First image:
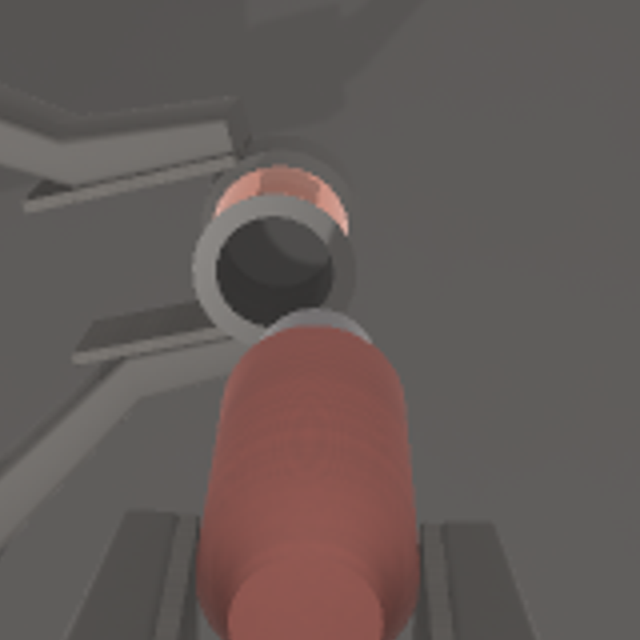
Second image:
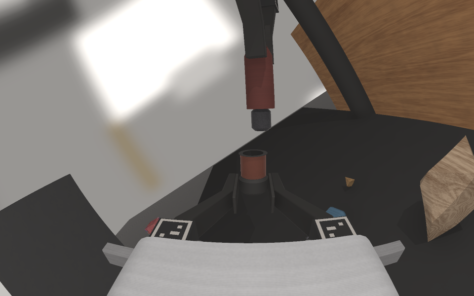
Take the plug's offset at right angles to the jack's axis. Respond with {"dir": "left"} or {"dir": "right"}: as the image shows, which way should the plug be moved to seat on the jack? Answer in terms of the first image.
{"dir": "left"}

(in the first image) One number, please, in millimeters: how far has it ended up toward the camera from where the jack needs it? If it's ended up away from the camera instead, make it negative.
-4 mm

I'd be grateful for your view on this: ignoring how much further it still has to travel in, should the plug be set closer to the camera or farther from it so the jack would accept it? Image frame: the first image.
closer

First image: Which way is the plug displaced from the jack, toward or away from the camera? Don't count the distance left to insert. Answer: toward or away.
away
